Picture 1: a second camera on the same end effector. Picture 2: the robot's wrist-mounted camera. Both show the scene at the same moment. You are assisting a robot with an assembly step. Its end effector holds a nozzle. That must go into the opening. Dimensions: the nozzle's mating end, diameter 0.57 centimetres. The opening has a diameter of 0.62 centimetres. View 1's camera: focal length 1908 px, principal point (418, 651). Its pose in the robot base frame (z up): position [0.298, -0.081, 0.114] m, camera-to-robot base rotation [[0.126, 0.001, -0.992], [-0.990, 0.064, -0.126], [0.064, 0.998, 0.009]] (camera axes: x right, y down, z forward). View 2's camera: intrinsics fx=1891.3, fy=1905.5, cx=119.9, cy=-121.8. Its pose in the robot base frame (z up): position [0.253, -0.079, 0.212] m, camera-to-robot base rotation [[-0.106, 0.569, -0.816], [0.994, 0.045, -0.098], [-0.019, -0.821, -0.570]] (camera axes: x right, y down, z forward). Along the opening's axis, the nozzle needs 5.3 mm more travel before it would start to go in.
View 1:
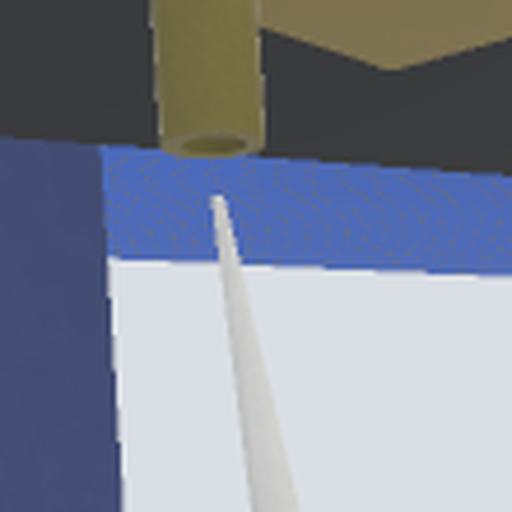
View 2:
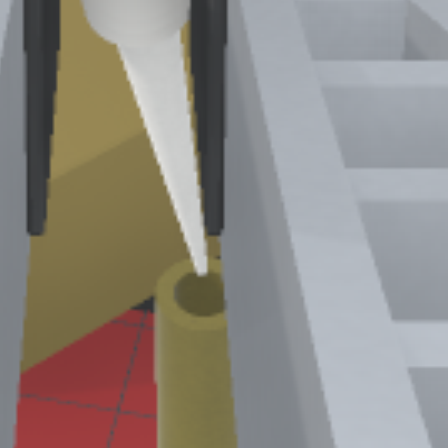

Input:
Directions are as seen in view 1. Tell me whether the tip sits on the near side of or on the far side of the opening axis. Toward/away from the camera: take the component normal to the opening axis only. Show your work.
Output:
View 1: tip at (217, 197), opening at (213, 145)
View 2: tip at (202, 270), opening at (203, 293)
Let g be the gap along the axis, d the offset away from view 1's camera, and s the offset to the right in view 1
s ≈ 0.1 mm
In view 1 it looks 4.7 mm out along the axis: 0.97 g + 0.25 d = 4.7
In view 2 it looks 2.2 mm out along the axis: 0.68 g + 0.73 d + 0.02 s = 2.2
Solving: g = 5.4 mm, d = -2.0 mm
Answer: Near side
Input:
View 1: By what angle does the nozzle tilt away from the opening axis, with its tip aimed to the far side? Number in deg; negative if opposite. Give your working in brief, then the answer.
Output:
If it were straight, the nozzle would be seen about 77° from end-on
It's seen about 61° from end-on
Its back end leans 77 - 61 = 16° to the near side, so its tip points to the far side
Answer: 16
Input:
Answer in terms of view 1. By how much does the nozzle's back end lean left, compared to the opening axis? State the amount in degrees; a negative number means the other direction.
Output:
-6
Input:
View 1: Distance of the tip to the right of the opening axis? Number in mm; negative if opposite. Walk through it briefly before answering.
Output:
Tip at (217, 197), opening at (213, 145)
Gap along the axis ≈ 5.3 mm
Pushed straight in, it lands at (214, 140)
Its miss has a component of 1.0 px right
Scale that way ≈ 10.78 px/mm
Offset = 1.0 / 10.78 = 0.1 mm
Answer: 0.1
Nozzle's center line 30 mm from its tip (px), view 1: (273, 497)
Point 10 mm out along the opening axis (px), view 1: (220, 252)
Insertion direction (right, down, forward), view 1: [-0.06, -1.00, -0.01]
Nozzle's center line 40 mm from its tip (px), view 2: (149, 43)
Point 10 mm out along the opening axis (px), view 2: (204, 222)
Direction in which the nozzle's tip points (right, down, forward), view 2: [0.14, 0.63, 0.77]
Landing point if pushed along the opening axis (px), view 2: (202, 307)
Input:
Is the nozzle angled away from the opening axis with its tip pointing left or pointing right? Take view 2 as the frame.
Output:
Right
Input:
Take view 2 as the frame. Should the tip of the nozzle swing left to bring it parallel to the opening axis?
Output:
Yes
